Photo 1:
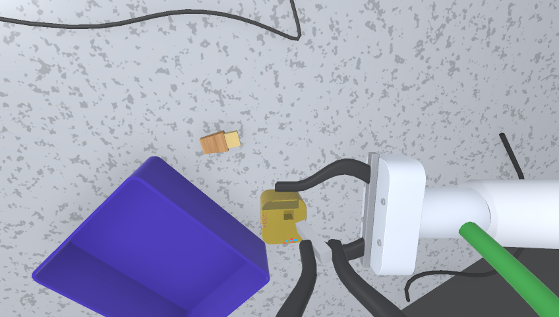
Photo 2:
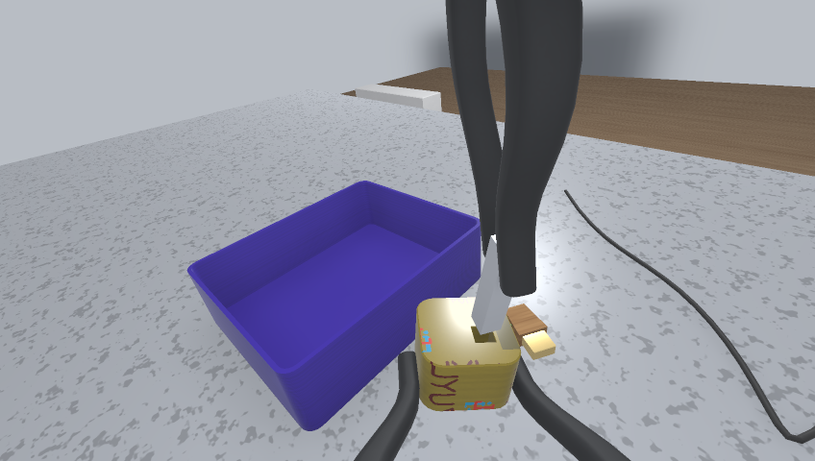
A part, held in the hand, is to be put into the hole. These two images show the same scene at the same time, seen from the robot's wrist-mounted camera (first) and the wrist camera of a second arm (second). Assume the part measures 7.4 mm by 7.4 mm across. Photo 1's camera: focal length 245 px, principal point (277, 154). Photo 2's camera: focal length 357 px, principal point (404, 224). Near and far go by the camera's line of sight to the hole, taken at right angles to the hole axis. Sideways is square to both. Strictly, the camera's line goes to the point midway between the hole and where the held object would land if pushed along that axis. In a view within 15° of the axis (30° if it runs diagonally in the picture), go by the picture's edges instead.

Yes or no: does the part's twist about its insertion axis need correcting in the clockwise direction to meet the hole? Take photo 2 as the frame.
Yes
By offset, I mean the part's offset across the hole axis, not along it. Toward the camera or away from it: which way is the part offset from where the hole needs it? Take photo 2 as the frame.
Toward
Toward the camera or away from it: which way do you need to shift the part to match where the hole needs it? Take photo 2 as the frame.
Away
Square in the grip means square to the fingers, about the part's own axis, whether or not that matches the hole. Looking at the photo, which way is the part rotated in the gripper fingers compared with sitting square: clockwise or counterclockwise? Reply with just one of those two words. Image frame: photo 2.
counterclockwise
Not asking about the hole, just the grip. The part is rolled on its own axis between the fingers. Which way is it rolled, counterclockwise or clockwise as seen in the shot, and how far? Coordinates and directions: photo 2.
Counterclockwise, 14°
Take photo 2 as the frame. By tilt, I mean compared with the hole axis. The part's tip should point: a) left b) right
b
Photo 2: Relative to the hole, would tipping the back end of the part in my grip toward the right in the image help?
No
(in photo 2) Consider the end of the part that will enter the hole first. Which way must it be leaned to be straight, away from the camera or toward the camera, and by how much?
Toward the camera, 10°
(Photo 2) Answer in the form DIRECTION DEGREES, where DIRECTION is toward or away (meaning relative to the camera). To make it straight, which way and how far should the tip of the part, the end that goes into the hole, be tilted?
toward 10
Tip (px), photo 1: (300, 225)
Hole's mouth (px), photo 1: (288, 215)
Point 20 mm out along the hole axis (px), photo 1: (293, 228)
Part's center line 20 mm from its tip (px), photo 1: (313, 240)
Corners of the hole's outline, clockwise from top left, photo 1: (283, 210), (293, 210), (293, 219), (283, 220)
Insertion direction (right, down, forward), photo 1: [-0.12, -0.20, 0.97]
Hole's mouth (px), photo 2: (483, 334)
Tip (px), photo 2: (485, 322)
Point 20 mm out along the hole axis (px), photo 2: (490, 293)
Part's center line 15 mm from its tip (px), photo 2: (493, 295)
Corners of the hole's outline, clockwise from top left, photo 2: (471, 326), (490, 326), (496, 341), (475, 342)
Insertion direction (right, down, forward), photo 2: [-0.02, 0.86, 0.51]
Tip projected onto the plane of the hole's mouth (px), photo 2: (480, 348)
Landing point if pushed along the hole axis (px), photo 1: (297, 217)
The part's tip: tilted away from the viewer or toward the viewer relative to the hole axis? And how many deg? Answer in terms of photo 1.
4° toward
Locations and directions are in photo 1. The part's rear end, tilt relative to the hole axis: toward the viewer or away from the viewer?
Away
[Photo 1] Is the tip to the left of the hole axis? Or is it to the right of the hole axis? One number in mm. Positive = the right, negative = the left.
+5.2
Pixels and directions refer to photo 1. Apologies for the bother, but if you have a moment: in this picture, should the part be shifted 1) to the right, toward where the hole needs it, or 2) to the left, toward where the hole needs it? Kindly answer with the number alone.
2
